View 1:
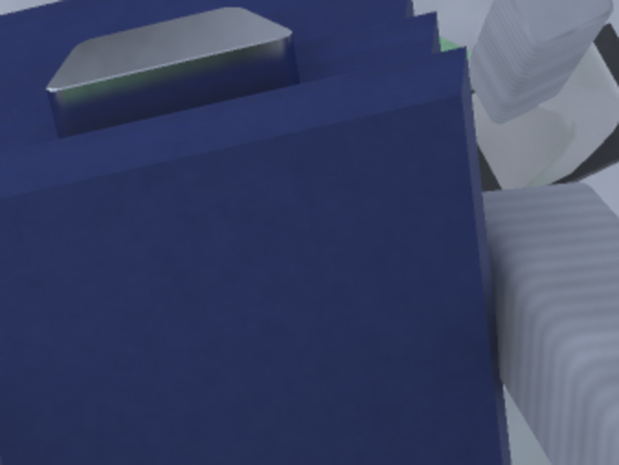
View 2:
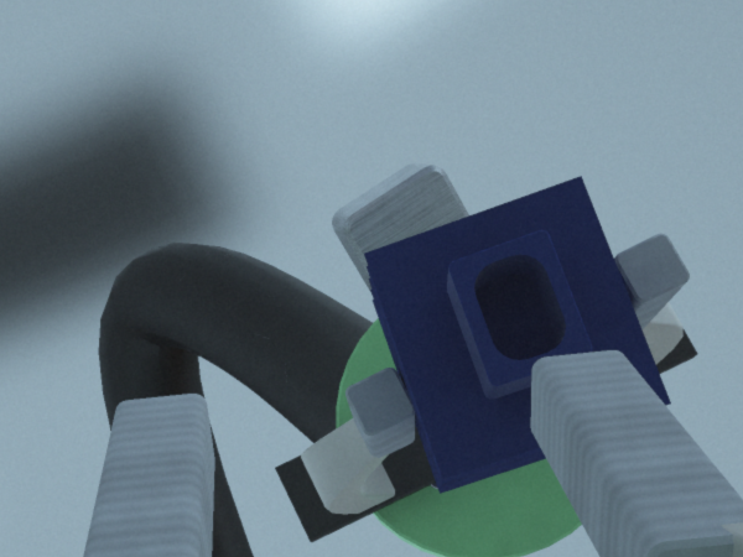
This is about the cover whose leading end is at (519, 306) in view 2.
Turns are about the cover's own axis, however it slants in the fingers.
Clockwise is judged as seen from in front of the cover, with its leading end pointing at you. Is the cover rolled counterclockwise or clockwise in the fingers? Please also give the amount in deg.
7.6° clockwise
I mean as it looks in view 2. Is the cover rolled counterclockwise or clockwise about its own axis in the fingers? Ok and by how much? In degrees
7.6° clockwise
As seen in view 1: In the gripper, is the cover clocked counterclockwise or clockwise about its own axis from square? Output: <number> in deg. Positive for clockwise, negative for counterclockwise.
-7.6
